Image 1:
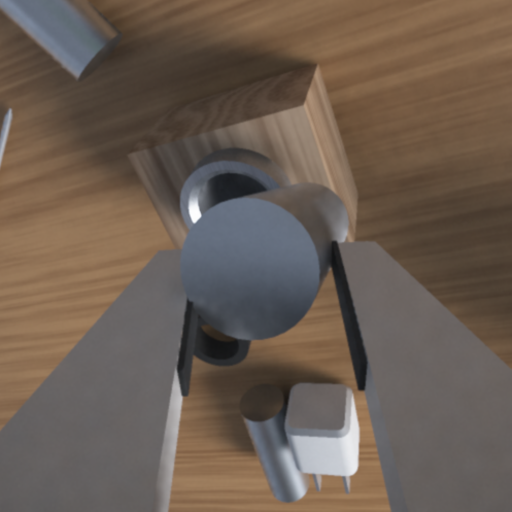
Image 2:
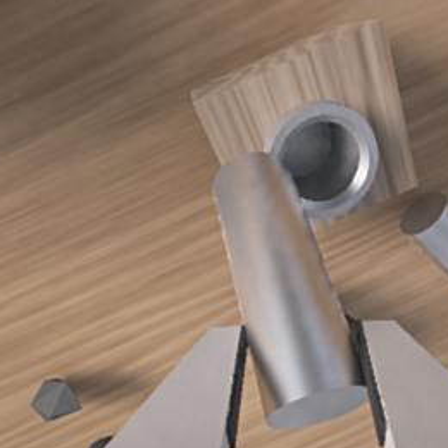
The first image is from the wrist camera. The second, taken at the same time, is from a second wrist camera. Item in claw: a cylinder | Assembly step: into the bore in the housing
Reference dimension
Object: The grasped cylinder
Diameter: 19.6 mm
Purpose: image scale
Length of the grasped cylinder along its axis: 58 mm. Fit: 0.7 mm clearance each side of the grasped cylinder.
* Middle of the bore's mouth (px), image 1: (234, 211)
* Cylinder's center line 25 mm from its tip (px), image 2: (276, 264)
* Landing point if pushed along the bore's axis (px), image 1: (309, 212)
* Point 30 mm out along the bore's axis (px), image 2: (365, 201)
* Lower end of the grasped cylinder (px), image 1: (307, 222)
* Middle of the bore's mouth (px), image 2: (323, 164)
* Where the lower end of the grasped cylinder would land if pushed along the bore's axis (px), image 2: (249, 179)
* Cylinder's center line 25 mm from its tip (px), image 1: (289, 236)

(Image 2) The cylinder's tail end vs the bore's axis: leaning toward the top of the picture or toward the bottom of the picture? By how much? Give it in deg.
27 degrees down

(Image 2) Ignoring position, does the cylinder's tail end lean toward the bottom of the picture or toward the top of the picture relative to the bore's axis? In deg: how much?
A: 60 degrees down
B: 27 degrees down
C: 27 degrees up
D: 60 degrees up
B

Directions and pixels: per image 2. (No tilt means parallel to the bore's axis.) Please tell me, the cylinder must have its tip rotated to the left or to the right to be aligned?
To the right.

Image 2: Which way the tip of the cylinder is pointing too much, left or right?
It points too much to the left.

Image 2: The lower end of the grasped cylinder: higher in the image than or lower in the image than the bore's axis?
Lower
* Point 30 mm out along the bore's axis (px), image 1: (201, 287)
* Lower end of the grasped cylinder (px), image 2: (252, 184)
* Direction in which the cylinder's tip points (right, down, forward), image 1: [0.26, -0.07, 0.96]

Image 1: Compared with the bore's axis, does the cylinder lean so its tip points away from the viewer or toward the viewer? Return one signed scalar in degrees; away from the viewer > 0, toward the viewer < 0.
25

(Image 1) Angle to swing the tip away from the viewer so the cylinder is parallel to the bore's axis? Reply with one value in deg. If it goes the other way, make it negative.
-25
